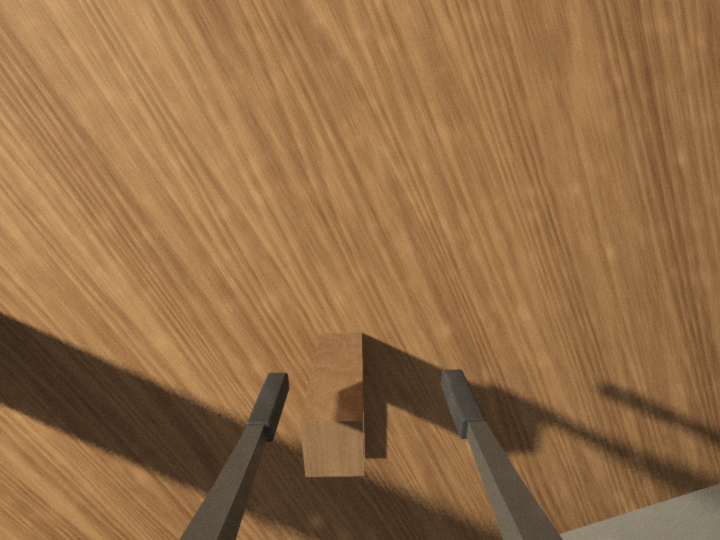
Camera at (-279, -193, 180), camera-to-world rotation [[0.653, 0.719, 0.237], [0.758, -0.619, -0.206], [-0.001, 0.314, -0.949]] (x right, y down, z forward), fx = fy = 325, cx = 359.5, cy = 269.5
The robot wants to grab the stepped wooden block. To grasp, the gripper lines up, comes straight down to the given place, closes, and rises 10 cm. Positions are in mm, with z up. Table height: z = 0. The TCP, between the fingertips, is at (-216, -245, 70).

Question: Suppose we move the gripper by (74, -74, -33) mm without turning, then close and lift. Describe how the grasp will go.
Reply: A finger catches its edge, and pushes it aside.

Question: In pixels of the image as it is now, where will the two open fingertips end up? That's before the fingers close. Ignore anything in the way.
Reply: (299, 492) and (401, 490)

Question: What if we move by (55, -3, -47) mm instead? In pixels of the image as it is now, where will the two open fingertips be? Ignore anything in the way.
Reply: (369, 392) and (474, 390)

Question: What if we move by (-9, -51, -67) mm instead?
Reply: (243, 348) and (341, 346)
